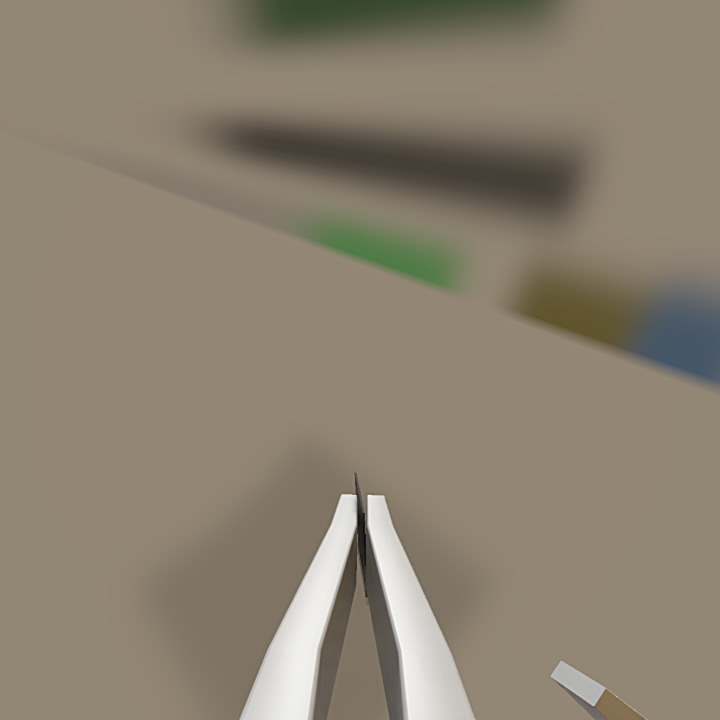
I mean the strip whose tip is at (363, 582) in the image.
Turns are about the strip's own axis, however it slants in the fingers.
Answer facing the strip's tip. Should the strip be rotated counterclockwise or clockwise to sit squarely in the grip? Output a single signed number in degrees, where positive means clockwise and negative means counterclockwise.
-10
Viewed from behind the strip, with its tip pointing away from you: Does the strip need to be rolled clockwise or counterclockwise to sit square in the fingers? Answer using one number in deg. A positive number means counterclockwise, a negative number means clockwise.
-10
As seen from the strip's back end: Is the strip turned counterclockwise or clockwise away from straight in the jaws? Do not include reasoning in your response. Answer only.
counterclockwise
